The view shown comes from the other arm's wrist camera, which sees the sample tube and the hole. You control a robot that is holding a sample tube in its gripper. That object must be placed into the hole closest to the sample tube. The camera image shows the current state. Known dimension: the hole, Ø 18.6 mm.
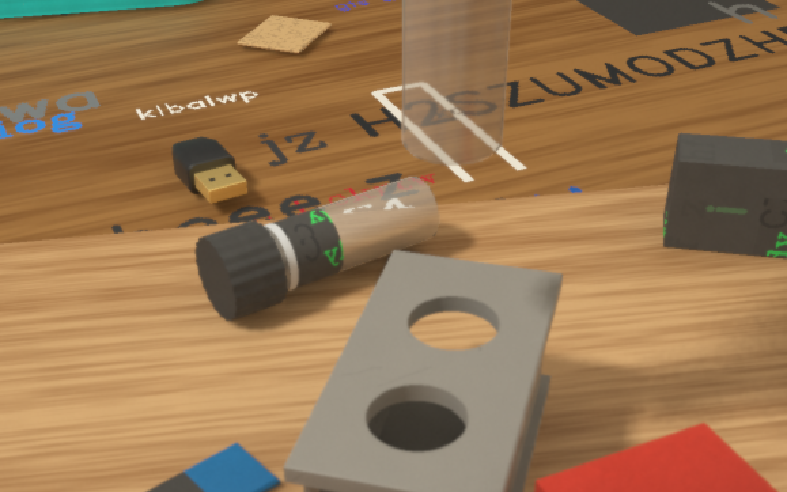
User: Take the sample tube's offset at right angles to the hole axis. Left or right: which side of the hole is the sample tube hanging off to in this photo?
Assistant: left
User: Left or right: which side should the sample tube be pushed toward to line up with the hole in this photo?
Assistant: right
